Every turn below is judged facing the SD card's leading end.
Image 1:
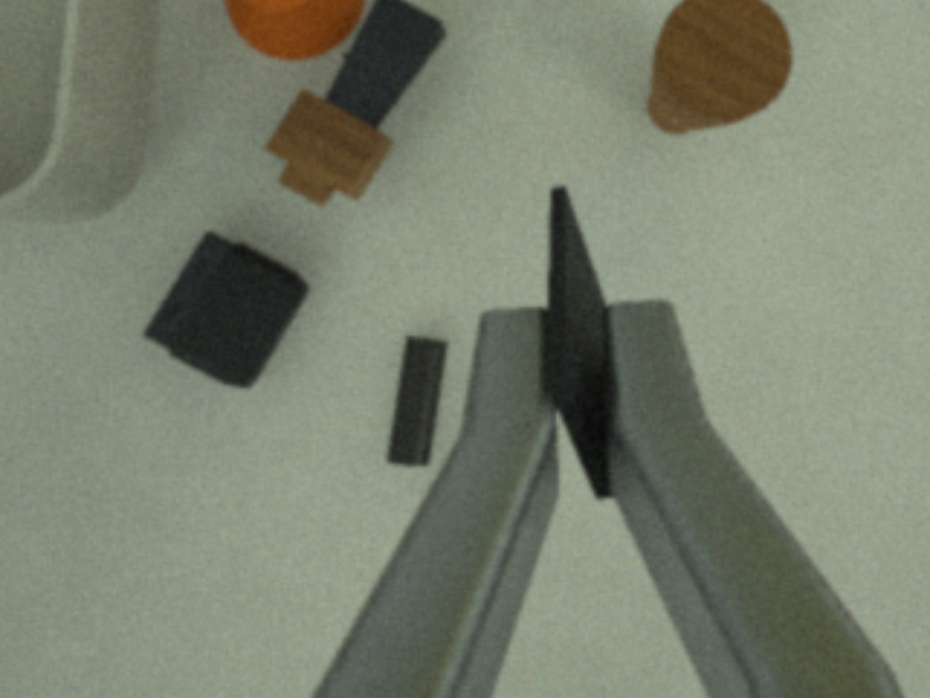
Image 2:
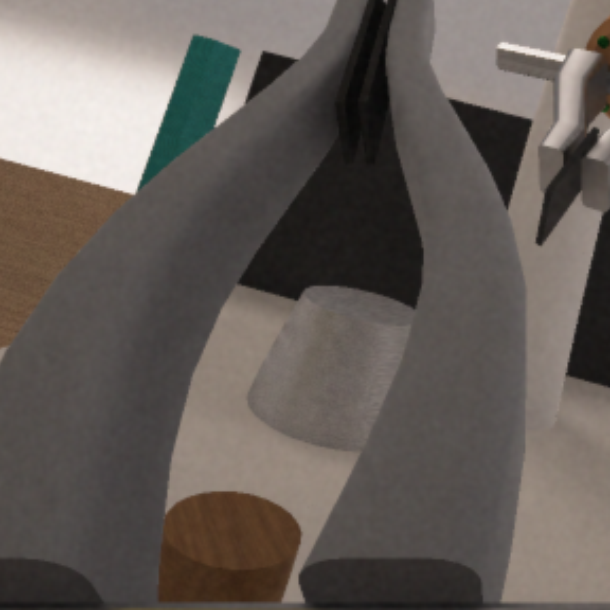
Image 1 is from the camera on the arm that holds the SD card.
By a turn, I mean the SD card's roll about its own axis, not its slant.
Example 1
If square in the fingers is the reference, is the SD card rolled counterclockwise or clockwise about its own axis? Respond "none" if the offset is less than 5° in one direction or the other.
clockwise
